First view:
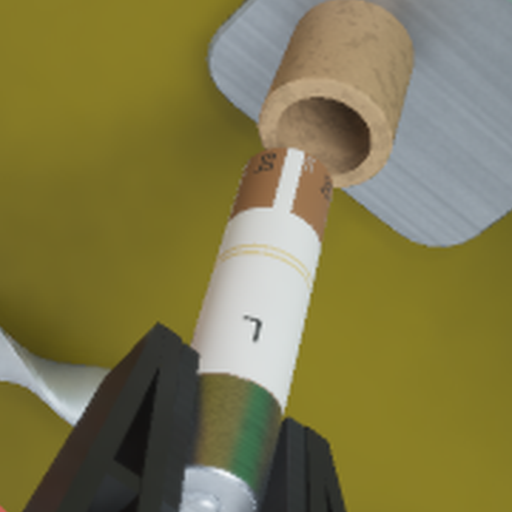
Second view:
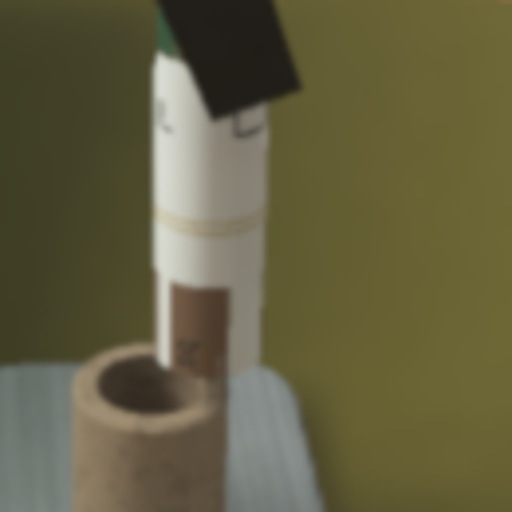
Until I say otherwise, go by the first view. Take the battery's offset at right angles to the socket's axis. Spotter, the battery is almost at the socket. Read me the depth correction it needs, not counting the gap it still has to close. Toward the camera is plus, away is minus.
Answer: +5 mm

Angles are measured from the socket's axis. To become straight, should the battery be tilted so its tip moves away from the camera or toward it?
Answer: It should be tilted so its tip moves away from the camera.

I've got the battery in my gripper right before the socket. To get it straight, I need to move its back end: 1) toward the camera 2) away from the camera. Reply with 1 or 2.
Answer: 1

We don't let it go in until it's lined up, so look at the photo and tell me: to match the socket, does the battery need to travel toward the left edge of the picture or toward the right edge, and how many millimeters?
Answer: Toward the right edge, 2 mm

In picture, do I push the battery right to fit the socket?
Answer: Yes

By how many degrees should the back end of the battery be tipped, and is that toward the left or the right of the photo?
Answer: 4°, toward the left.

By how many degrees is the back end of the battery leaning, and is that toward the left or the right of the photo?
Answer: 4°, toward the right.
